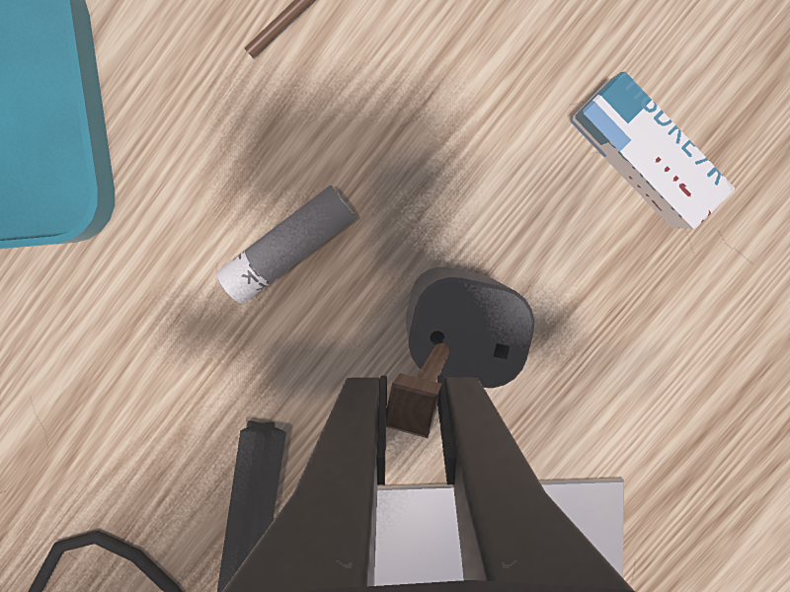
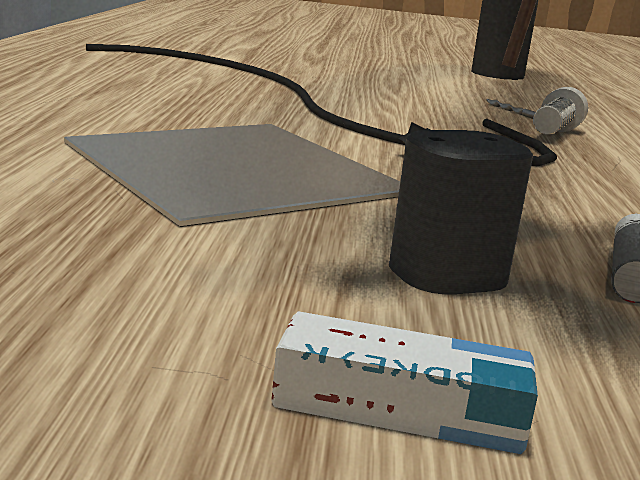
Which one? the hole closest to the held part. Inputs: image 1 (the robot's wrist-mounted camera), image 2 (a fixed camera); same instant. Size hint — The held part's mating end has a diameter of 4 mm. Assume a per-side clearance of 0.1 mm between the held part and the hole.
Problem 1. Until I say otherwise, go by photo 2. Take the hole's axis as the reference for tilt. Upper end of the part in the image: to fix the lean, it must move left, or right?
left

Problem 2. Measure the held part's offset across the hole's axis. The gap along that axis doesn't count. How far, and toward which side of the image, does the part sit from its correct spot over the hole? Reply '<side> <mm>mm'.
right 1.2mm

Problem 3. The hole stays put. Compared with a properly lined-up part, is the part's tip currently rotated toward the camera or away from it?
The tip is rotated 7° toward the camera.

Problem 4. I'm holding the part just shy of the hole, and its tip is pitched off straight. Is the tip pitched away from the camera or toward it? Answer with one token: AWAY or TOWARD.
TOWARD

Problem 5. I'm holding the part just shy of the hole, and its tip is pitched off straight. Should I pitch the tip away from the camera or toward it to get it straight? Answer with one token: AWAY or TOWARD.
AWAY
